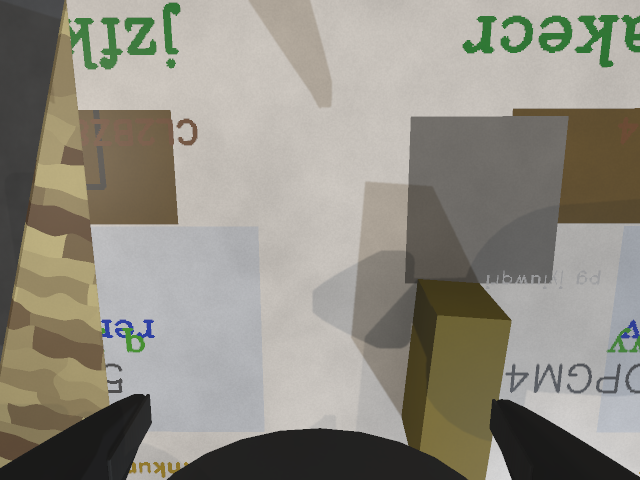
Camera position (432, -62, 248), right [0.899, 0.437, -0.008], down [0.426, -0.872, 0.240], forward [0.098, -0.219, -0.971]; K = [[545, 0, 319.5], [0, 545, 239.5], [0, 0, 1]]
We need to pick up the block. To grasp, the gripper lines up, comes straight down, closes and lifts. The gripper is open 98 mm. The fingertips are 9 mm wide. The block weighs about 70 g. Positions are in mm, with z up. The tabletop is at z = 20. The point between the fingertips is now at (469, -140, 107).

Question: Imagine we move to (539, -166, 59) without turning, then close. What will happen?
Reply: It's held firmly, and lifts cleanly.
